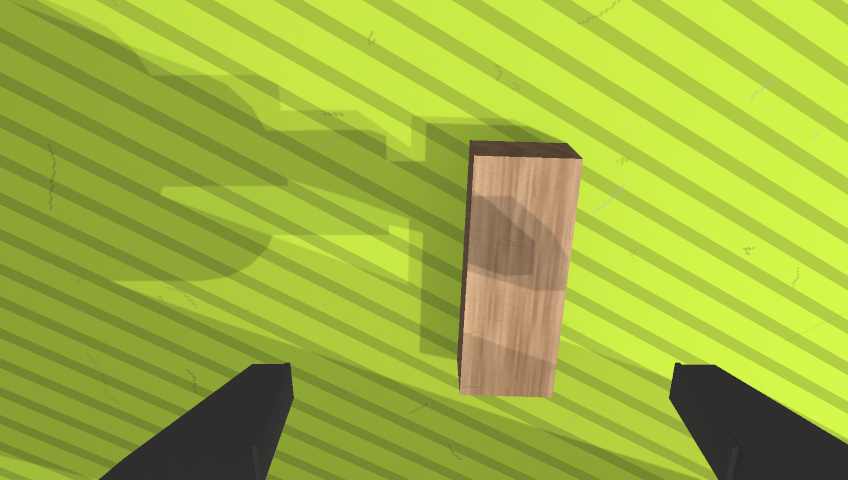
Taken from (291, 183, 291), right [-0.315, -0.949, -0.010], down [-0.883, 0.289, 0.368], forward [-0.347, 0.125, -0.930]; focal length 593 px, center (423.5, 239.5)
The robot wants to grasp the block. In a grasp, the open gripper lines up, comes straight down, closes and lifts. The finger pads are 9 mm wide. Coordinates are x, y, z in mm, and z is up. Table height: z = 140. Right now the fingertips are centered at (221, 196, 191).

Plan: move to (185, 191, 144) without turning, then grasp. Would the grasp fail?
Yes.

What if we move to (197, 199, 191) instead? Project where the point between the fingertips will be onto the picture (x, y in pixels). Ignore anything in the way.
(496, 473)

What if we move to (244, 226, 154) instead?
(329, 251)
